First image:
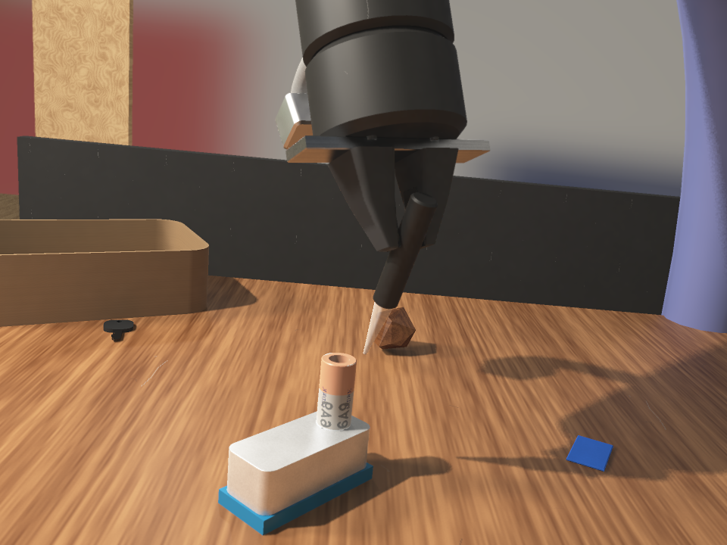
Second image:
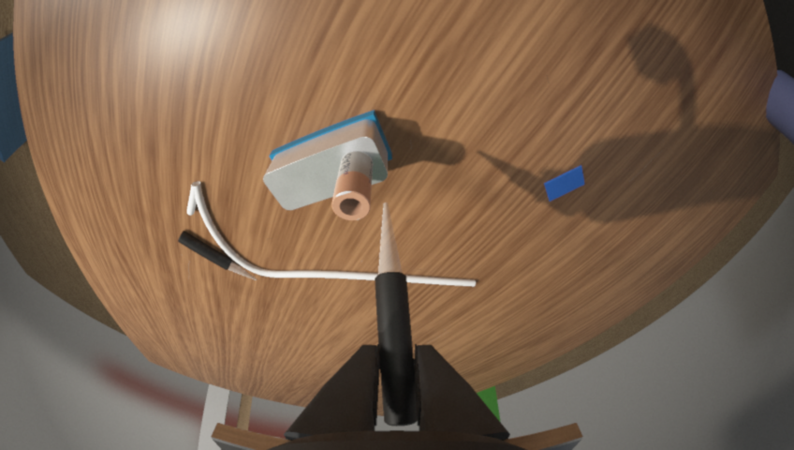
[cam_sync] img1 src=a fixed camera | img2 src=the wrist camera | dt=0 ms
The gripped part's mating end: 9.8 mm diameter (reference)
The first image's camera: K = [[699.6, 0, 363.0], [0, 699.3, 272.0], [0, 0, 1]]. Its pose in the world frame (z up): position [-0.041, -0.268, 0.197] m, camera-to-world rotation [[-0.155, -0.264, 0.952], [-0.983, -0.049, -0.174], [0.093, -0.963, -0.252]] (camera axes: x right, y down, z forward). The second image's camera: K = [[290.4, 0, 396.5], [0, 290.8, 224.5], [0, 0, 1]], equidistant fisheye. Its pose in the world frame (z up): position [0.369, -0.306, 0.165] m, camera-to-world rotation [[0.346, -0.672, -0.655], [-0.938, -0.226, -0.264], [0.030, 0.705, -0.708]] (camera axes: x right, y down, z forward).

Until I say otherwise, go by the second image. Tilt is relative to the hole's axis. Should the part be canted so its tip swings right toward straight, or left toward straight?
Right

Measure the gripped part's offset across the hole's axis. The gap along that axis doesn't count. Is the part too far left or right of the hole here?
right

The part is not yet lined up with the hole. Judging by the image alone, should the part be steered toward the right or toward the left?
Toward the left

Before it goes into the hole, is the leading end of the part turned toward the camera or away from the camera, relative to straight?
toward

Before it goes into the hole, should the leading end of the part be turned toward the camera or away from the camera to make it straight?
away

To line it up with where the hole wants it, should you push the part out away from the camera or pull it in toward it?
Push out

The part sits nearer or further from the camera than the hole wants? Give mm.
Nearer, 3.8 mm.

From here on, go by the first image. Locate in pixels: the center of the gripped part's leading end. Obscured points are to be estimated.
(365, 353)

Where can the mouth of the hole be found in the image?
(339, 358)

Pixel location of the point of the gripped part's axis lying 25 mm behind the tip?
(379, 315)

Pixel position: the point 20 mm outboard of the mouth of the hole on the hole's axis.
(342, 321)

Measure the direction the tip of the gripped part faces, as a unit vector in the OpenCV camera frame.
[-0.29, 0.82, 0.50]

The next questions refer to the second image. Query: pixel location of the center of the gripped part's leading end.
(385, 203)

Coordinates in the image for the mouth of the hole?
(350, 207)

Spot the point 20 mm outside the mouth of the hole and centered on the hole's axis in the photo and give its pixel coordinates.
(346, 239)

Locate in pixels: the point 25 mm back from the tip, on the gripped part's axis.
(389, 256)

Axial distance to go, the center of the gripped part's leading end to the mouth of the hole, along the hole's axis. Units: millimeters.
0.5 mm

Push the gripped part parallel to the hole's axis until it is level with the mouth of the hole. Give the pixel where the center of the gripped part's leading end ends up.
(385, 202)

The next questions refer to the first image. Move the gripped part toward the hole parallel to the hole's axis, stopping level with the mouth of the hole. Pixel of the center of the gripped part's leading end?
(364, 354)

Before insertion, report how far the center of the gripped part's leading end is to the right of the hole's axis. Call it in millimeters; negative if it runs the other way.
+12.7

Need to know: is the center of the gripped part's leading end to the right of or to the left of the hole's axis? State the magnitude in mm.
12.7 mm right
